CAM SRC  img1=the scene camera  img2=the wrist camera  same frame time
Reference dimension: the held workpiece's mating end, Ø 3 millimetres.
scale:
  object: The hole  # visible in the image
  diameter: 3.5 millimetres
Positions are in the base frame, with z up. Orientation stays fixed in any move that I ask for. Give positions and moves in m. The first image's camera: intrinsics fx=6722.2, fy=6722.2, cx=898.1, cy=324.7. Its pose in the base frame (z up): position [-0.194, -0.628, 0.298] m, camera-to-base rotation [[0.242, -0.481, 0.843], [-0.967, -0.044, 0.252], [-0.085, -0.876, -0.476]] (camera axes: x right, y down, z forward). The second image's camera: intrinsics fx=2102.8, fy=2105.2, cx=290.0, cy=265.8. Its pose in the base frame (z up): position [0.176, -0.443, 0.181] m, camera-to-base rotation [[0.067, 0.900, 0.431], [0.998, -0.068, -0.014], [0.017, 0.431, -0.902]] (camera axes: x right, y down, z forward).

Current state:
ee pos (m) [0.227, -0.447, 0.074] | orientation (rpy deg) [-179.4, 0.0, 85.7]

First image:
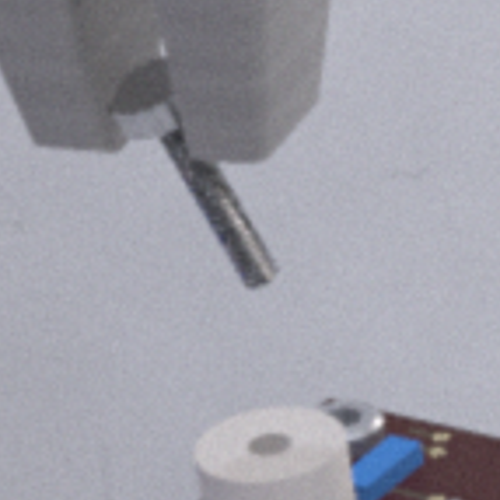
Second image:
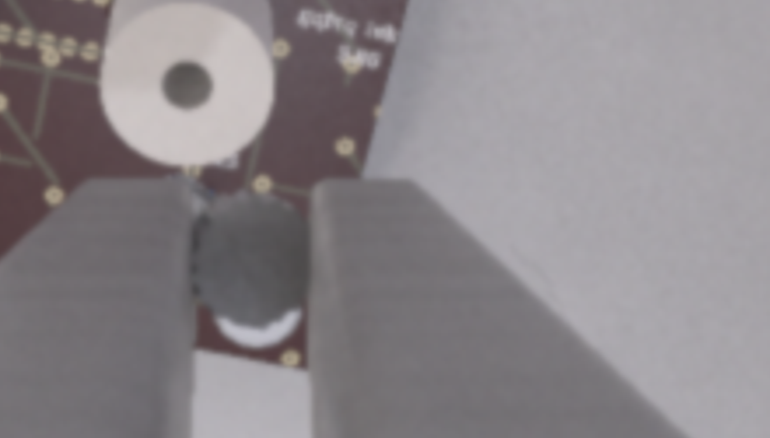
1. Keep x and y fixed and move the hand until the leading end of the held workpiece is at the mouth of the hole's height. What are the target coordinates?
[0.227, -0.447, 0.061]
